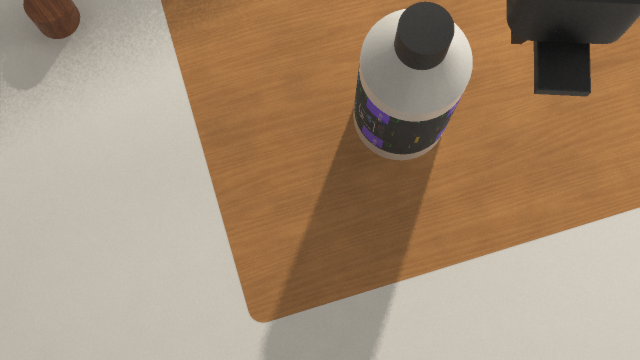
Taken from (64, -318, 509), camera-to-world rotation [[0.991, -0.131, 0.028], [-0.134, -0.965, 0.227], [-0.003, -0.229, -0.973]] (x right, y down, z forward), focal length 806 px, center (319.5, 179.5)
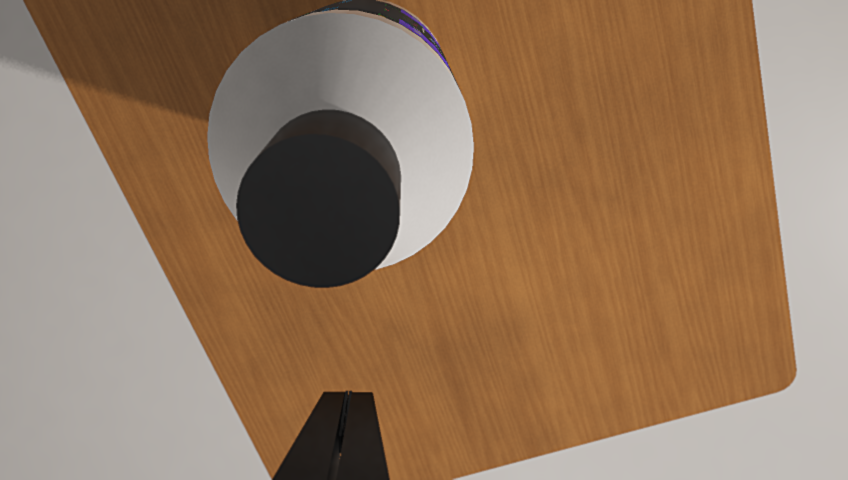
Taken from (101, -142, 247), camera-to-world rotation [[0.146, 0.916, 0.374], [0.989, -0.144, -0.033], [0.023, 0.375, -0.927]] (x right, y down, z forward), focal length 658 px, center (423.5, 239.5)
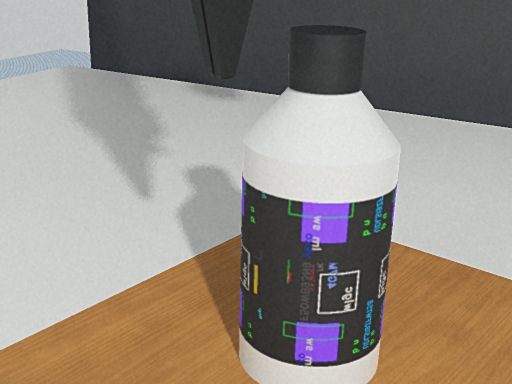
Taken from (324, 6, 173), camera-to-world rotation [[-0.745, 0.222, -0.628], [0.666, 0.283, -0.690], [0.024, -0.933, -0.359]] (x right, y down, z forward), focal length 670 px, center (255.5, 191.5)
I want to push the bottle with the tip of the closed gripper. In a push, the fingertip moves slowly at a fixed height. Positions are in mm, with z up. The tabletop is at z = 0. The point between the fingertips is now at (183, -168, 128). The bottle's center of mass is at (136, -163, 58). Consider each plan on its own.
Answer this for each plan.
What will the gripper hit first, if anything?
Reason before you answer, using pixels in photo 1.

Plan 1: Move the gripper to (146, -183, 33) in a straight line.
Path of the gripper's tip: (515, 35) to (425, 128)
Height above the table: 128 mm to 33 mm
After 40 mm, a finger hits the bottle at (472, 60).
Answer: The bottle

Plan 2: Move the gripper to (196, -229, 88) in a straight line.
Path of the gripper's tip: (515, 35) to (544, 167)
Height above the table: 128 mm to 88 mm
Nothing is in the way.
Answer: Nothing

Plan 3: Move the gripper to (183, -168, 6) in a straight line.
Path of the gripper's tip: (515, 35) to (472, 110)
Height above the table: 128 mm to 6 mm
After 107 mm, the body of the gripper hits the bottle at (467, 55).
Answer: The bottle
